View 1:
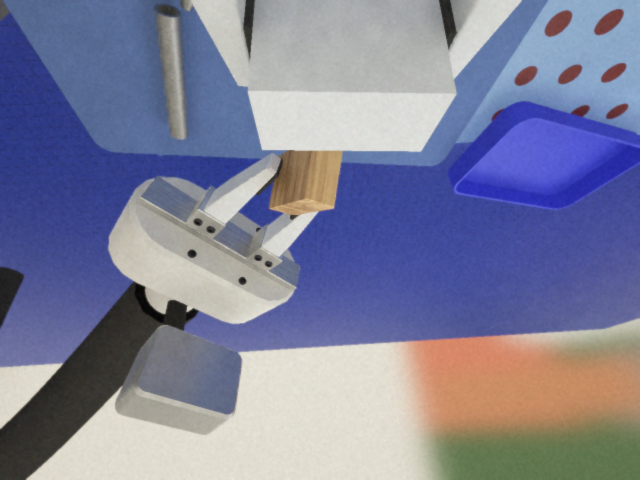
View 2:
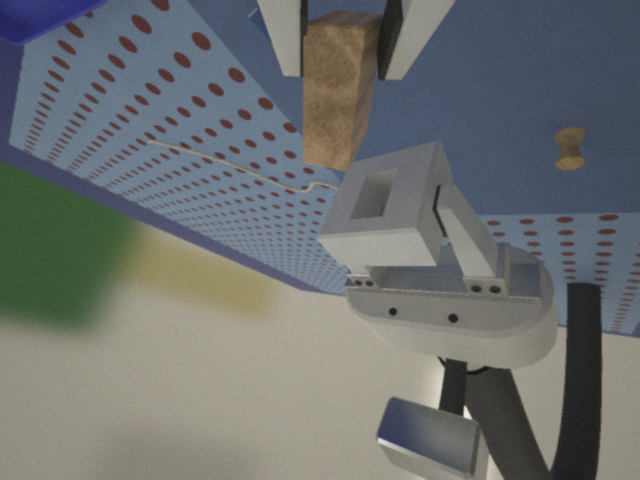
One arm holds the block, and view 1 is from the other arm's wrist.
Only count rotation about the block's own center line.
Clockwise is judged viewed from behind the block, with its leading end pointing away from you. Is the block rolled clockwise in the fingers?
yes
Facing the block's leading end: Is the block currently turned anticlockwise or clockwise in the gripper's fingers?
anticlockwise
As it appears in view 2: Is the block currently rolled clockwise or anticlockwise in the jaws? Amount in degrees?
clockwise, 20 degrees
